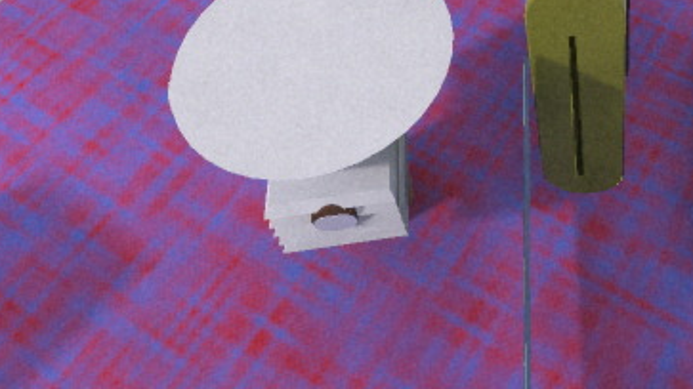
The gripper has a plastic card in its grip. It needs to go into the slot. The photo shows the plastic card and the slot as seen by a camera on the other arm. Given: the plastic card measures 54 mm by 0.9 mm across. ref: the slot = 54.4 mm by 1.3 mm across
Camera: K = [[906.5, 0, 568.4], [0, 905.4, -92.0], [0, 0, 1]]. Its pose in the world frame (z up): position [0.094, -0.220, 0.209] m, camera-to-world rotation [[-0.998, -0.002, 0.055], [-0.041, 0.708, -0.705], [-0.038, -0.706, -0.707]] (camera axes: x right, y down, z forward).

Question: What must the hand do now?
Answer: Tilt the plastic card's tail end 4° to the left, pivoting on its tip. Twist it 4° anticlockwise, as seen from its tail end. Shift the plastic card 11 mm to the right and 5 mm toward the viewer. Then guide it straight in.

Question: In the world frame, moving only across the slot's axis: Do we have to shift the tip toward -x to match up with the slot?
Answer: yes

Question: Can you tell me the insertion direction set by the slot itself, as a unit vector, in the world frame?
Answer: [0.00, -1.00, 0.00]

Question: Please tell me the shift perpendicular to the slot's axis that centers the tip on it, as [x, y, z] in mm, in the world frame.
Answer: [-11.1, 0.0, 4.1]

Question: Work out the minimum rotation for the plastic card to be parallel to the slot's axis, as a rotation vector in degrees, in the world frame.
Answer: [0, 0, -4]

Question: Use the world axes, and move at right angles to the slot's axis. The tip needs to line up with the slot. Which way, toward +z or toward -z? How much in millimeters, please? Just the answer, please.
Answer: +z, 4 mm

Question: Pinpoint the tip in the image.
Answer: (525, 129)

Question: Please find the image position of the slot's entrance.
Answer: (576, 114)

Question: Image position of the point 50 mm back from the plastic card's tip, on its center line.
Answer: (526, 375)

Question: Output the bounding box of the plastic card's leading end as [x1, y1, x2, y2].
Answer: [523, 59, 528, 187]

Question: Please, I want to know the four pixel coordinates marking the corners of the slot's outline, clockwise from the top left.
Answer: (568, 40), (575, 40), (582, 175), (577, 175)

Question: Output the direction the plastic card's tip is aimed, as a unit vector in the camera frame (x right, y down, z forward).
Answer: [-0.04, -0.71, 0.71]

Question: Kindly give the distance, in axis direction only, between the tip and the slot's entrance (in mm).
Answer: 1 mm

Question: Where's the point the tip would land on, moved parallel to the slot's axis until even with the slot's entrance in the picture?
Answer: (526, 123)

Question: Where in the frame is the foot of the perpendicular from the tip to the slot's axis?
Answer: (576, 119)

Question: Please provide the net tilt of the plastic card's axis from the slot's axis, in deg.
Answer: 4°
